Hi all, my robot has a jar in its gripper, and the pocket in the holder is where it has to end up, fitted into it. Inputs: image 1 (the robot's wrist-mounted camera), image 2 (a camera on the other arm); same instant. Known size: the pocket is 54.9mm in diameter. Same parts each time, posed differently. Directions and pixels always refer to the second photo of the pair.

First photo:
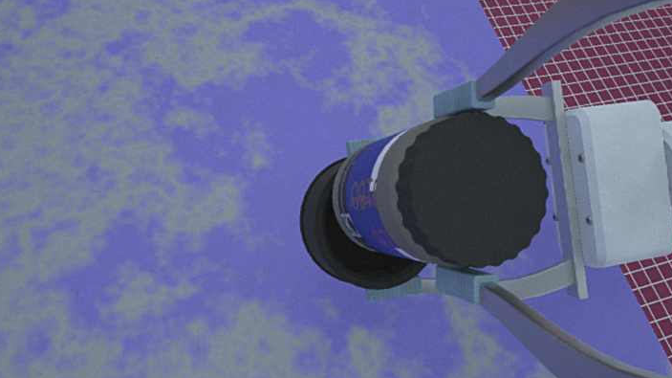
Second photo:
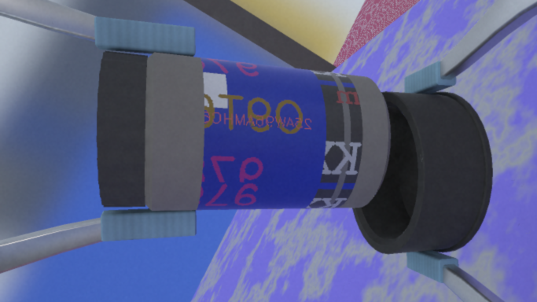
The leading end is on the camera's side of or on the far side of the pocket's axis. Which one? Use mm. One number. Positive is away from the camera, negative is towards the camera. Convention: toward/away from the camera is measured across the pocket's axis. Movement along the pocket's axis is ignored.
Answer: -0.3
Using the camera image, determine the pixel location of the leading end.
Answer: (361, 142)
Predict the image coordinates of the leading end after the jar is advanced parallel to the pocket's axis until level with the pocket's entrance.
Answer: (379, 143)
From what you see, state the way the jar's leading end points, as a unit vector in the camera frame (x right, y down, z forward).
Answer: [0.92, 0.02, 0.40]

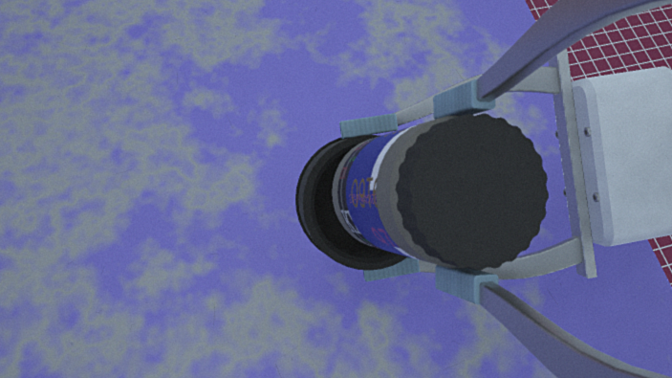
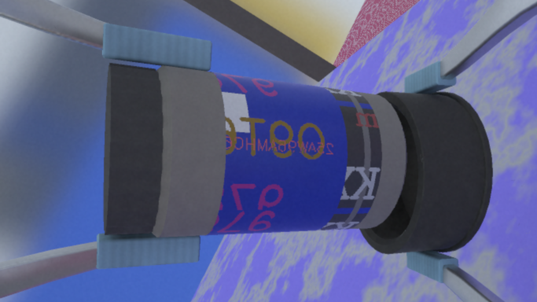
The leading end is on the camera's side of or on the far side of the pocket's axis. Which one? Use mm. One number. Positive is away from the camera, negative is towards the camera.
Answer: -5.6
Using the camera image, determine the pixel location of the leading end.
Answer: (369, 161)
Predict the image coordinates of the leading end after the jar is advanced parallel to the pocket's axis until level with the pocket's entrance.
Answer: (385, 161)
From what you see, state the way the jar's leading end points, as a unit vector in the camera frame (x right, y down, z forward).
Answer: [0.86, 0.02, 0.50]

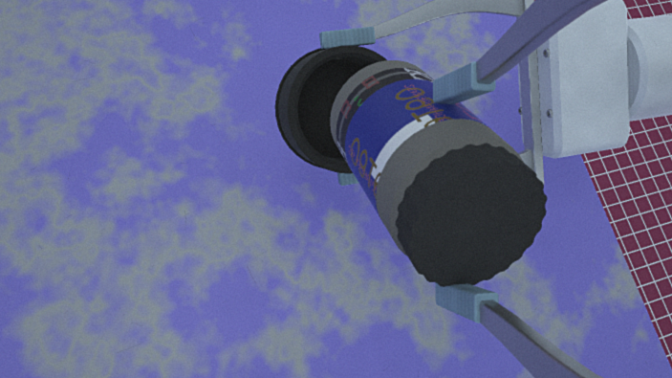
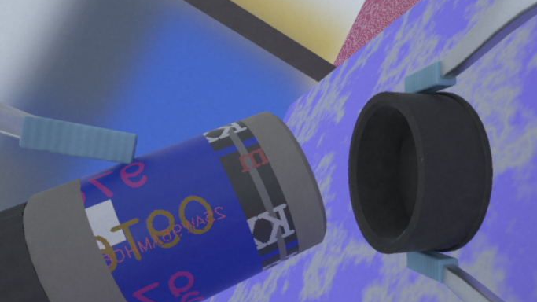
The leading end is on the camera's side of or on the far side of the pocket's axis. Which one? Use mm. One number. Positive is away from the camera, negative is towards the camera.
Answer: -4.3
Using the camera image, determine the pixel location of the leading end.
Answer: (295, 176)
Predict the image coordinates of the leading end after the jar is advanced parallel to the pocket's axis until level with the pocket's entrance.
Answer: (384, 175)
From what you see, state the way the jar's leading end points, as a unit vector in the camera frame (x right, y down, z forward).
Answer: [0.86, -0.38, 0.34]

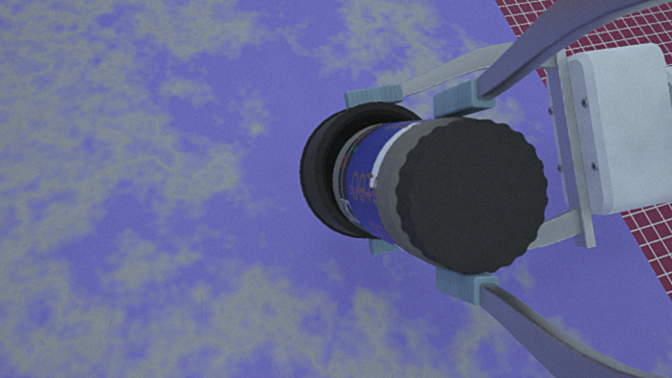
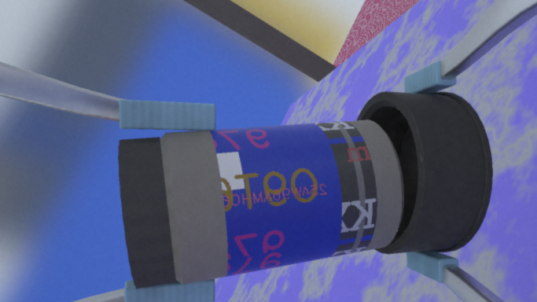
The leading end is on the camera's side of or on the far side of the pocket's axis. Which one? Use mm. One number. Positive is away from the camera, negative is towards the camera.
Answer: 0.2
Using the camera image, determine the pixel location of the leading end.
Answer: (374, 183)
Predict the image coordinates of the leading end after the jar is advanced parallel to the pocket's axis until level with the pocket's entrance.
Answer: (379, 183)
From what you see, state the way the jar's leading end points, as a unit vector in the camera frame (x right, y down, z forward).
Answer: [0.92, -0.10, 0.38]
